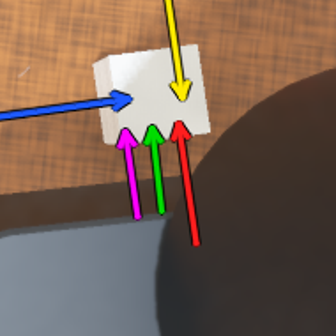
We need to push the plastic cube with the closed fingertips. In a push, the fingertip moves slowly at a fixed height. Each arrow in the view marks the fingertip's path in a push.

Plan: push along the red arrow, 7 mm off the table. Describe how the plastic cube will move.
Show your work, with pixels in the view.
The push goes from (196, 243) to (178, 124).
In the view, it goes mostly up.
The center of mass is at (148, 96). Projected to the push's height, it's at (144, 97).
The push's line passes right of the center of mass.
Pushing up, right of the center of mass, turns it counterclockwise.
Answer: It slides, and turns counterclockwise by about 10° (seen from above).
